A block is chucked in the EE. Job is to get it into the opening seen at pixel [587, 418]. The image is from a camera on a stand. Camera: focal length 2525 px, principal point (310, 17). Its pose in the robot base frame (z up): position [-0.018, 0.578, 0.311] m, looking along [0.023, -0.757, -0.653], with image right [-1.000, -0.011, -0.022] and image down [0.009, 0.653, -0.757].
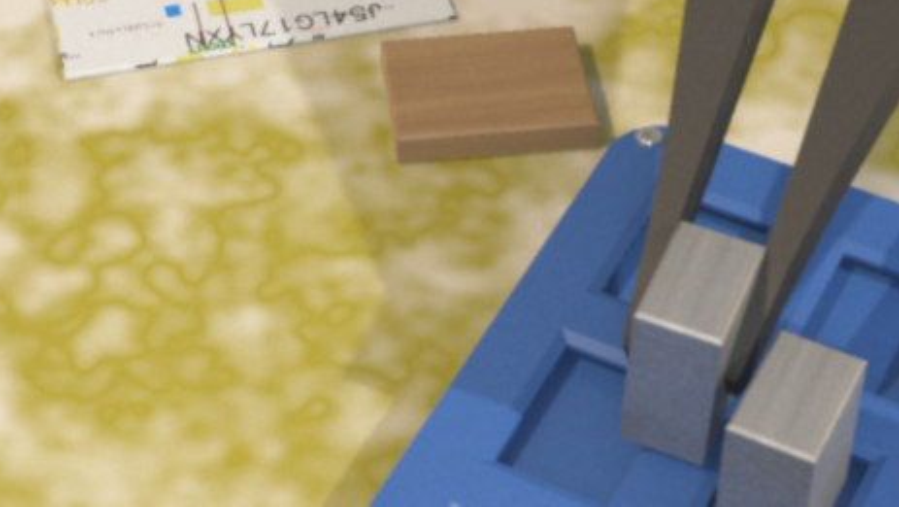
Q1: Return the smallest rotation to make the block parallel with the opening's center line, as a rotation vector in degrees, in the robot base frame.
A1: [1, 1, 0]
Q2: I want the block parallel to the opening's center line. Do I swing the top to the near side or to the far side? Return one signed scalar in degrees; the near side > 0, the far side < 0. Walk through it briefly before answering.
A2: Lower end at (682, 404)
20 mm back along its center line: (695, 318)
If it were straight, that would be at (692, 316)
The difference has a component of 0.9 px to the near side
At about 4.91 px/mm, that's 0.9 / 4.91 = 0.2 mm
Its top leans asin(0.2 / 20) = 1° that way, so its lower end points to the far side
Answer: -1
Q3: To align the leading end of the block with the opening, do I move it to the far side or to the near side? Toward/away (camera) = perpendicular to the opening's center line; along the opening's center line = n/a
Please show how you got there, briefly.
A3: Lower end at (682, 404), opening at (587, 418)
Gap along the axis ≈ 1.2 mm
Pushed straight in, it lands at (681, 409)
Its miss has a component of 20.3 px to the far side
Scale that way ≈ 4.93 px/mm
Offset = 20.3 / 4.93 = 4.1 mm
Answer: near side
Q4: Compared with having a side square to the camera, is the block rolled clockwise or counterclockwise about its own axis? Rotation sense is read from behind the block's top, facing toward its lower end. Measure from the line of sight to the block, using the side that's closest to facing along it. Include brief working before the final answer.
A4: Across its lower end, its midline runs from (644, 391) to (720, 417)
Square to the camera, that would run from (643, 397) to (722, 411)
So it's rolled about 12° clockwise
Answer: clockwise
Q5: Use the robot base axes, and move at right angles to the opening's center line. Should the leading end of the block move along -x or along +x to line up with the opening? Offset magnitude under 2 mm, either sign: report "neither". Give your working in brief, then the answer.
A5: Move right ≈ -14.4 mm, along [-0.99, 0.16, 0.00]
Move to the far side ≈ -4.1 mm, along [-0.16, -0.99, 0.00]
x: -14.4 × -0.99 + -4.1 × -0.16 = 14.9 mm
Answer: +x
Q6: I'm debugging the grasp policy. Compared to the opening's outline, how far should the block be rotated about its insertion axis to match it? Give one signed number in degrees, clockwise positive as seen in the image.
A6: 4°
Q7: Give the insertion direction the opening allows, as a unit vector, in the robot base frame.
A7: [0.00, 0.00, -1.00]
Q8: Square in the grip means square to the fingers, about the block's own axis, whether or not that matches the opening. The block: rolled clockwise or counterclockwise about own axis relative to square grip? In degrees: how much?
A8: 0°
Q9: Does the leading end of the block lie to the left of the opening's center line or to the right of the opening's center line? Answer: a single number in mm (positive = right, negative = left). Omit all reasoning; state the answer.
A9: +14.4
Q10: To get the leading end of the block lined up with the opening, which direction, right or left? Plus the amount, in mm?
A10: 14.4 mm left
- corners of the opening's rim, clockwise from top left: (567, 339), (677, 382), (607, 503), (494, 456)
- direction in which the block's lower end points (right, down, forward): [0.00, 0.75, 0.66]
